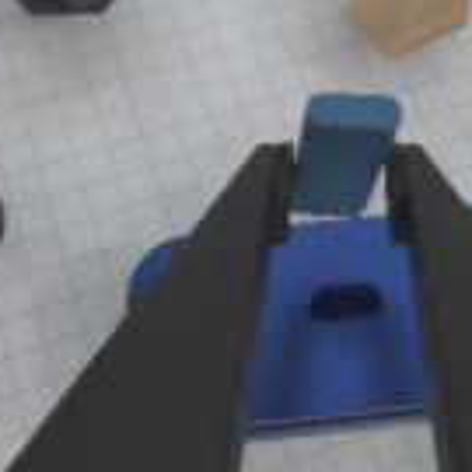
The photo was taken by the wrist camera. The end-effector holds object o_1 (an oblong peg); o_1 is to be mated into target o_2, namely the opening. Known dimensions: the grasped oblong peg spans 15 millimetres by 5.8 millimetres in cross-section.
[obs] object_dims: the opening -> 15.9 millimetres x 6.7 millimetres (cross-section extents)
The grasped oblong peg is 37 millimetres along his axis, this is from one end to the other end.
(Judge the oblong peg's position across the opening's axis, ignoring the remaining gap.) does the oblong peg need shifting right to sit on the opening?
yes
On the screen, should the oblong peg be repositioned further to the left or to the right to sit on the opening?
It should be repositioned further to the right.
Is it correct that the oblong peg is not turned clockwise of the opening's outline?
No
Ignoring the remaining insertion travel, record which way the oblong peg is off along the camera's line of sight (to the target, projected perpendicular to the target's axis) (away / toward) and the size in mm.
Away, 11.0 mm
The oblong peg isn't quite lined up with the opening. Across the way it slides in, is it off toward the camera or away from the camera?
away
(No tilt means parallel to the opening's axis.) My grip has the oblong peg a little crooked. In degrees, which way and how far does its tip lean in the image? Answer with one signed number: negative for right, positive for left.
7°
